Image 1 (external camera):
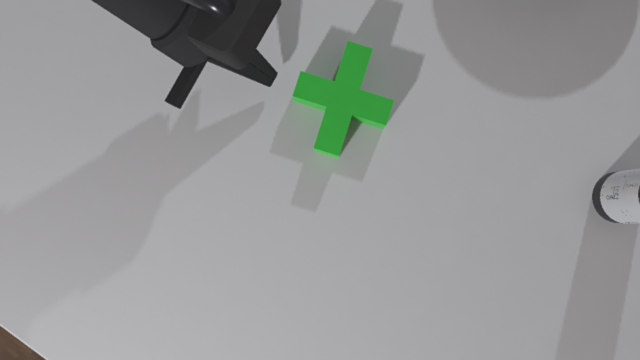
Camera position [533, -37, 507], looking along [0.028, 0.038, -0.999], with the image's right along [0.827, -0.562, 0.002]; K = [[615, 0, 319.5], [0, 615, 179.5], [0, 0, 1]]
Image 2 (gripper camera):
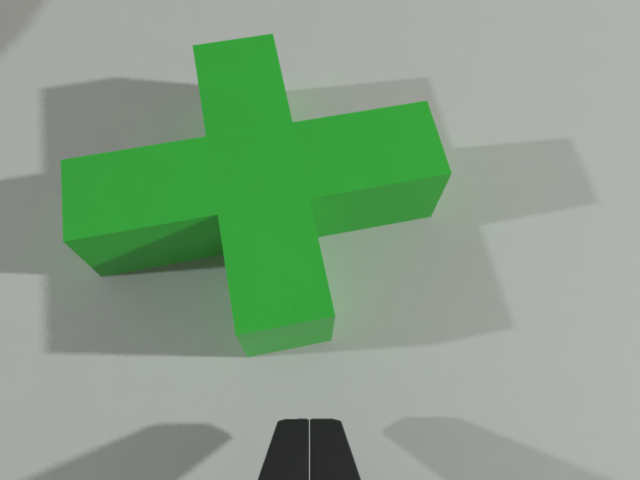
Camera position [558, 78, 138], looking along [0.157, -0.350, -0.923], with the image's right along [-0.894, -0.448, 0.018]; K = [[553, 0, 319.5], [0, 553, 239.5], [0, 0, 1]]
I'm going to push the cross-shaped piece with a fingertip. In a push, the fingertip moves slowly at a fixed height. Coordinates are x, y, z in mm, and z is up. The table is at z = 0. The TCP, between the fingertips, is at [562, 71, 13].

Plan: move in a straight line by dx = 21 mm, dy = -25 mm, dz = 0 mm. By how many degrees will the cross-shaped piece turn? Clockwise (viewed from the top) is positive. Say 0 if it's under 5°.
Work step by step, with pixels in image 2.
The push goes from [309, 424] to [279, 282].
In image 2, it goes mostly up.
The center of mass is at [260, 190].
The push's line passes through the center of mass.
Pushing up, through the center of mass, slides it with almost no turn.
Answer: 0

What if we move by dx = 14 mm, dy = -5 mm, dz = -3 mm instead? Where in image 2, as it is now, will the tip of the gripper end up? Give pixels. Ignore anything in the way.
[266, 375]
